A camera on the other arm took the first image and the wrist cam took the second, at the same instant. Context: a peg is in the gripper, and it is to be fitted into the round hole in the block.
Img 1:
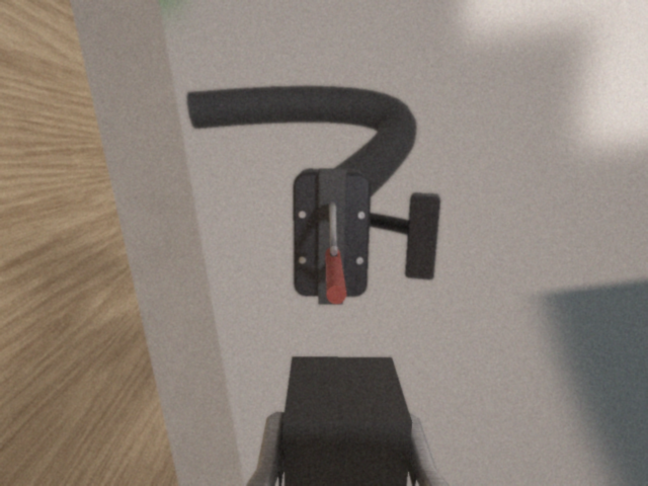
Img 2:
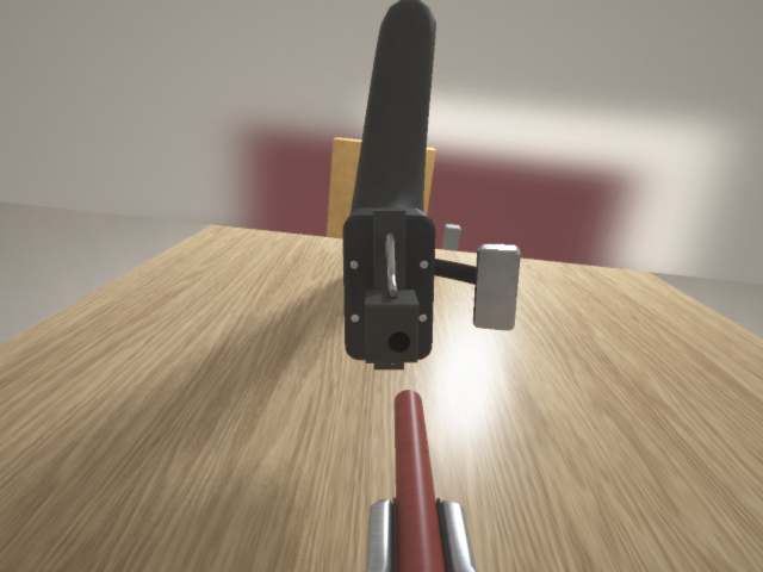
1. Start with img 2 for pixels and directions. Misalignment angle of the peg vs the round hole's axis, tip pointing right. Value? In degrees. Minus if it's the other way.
2
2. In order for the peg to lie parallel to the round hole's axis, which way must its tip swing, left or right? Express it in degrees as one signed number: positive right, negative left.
-2
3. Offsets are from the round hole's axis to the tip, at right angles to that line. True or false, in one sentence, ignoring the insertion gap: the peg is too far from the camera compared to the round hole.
False, it is not too far from the camera.
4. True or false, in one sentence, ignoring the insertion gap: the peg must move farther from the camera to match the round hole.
True, it must move farther from the camera.
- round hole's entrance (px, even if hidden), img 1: [329, 381]
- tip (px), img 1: [336, 294]
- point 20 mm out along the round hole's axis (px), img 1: [328, 345]
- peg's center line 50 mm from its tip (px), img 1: [333, 263]
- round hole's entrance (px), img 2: [399, 342]
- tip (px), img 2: [408, 402]
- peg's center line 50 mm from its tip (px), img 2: [416, 514]
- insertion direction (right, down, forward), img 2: [-0.01, -0.24, 0.97]
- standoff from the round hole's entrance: 65 mm
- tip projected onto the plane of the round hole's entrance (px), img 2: [398, 333]
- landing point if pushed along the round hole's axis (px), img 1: [344, 382]
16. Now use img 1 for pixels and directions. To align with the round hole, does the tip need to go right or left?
left
